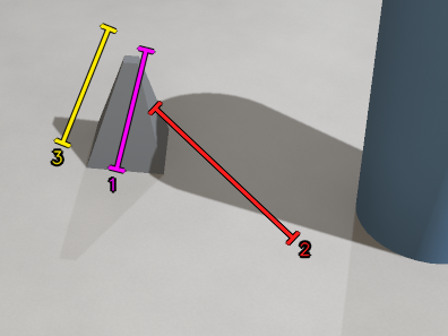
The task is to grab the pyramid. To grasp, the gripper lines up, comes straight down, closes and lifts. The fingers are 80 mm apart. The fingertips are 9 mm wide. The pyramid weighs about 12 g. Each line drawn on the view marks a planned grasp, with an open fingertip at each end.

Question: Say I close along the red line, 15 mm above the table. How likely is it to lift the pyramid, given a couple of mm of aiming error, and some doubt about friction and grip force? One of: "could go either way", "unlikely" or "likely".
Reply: unlikely
